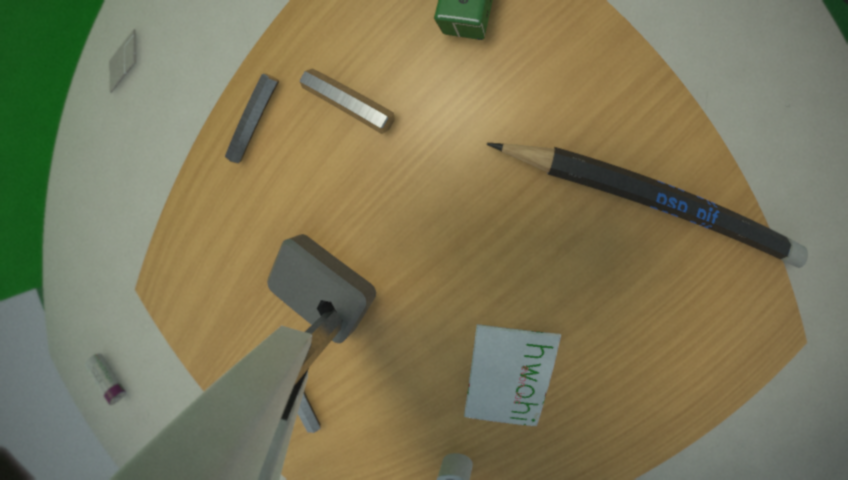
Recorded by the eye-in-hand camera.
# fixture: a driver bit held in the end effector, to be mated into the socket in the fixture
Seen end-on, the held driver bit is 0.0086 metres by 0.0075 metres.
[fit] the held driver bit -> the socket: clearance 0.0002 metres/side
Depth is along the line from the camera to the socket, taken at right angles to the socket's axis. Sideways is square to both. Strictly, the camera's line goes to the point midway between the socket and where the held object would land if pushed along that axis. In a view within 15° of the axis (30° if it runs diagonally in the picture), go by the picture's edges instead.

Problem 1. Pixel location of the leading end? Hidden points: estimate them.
(333, 320)
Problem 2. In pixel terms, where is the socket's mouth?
(326, 310)
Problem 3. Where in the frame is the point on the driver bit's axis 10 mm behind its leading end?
(322, 331)
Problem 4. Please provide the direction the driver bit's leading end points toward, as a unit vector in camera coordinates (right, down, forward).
[0.12, -0.17, 0.98]
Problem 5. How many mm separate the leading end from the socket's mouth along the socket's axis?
2.3 mm
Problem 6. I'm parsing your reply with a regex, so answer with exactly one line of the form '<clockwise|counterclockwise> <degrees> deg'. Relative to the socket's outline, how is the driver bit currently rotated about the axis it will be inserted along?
counterclockwise 16.4 deg
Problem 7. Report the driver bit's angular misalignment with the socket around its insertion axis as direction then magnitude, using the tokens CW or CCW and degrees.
CCW 16.4
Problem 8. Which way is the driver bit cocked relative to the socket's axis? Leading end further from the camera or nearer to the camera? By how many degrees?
7.7° further
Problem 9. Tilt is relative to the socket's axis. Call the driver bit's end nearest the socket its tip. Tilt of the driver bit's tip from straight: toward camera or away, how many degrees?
Away, 7.7°
